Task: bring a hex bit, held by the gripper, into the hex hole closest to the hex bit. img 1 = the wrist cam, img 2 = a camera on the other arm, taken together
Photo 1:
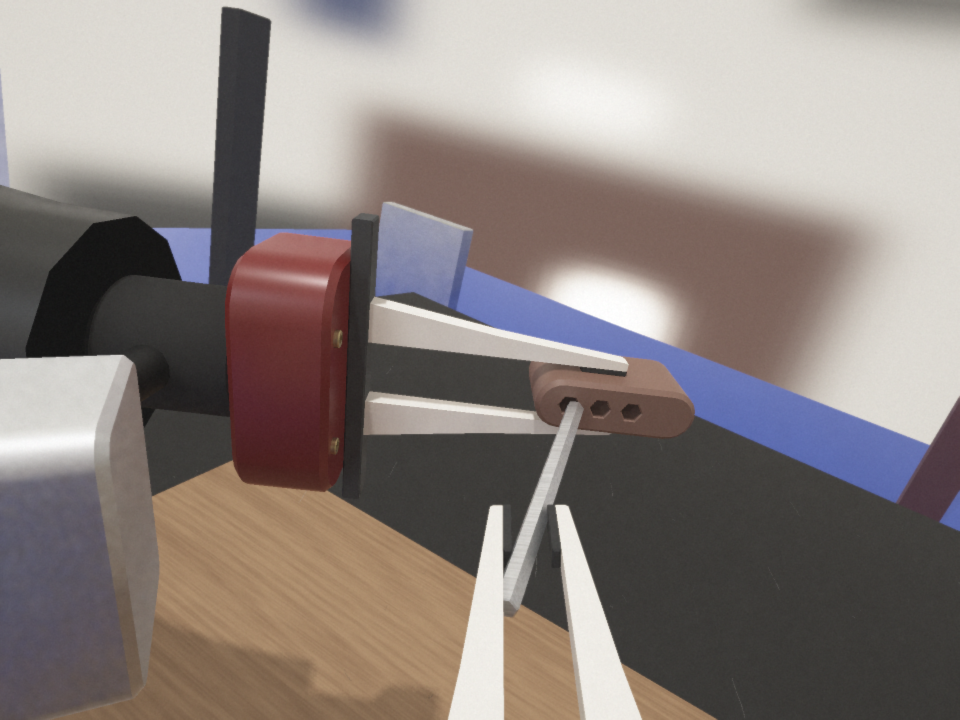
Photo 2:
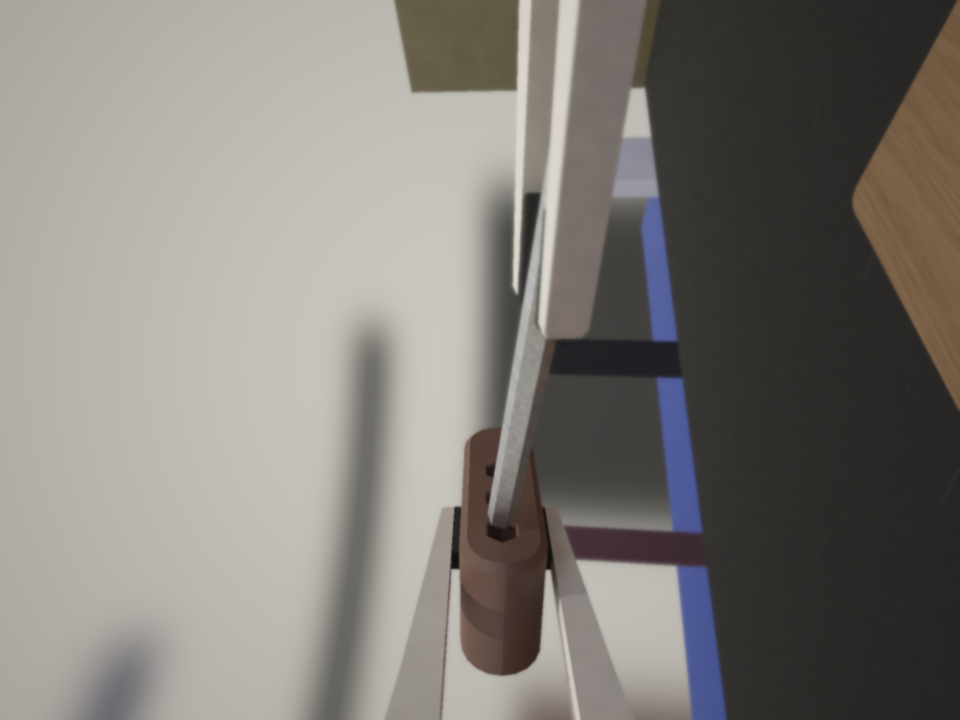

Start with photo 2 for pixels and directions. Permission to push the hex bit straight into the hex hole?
No. Tilt the hex bit's tail end 6° left and 18° farther from the camera, pivoting on its tip. Roll it 16° clockwise, as seen from its tail end. Move the hex bit 1.7 mm closer to the camera. Then push it straight in.
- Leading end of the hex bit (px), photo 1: (575, 408)
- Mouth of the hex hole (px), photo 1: (568, 405)
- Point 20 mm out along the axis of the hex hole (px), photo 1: (579, 440)
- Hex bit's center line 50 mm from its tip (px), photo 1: (537, 514)
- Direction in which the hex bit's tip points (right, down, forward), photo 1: [0.32, -0.41, 0.86]
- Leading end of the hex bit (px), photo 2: (501, 517)
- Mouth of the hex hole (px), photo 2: (502, 529)
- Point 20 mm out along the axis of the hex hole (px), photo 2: (504, 438)
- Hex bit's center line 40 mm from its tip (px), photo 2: (532, 361)
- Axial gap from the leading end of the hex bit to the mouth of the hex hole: 1.4 mm
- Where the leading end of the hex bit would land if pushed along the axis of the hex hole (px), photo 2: (500, 523)
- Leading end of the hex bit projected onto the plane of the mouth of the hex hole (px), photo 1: (574, 405)
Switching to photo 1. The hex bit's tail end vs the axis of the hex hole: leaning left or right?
Left
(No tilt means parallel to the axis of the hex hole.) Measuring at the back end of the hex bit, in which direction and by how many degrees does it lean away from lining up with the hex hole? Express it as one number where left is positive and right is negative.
+18°
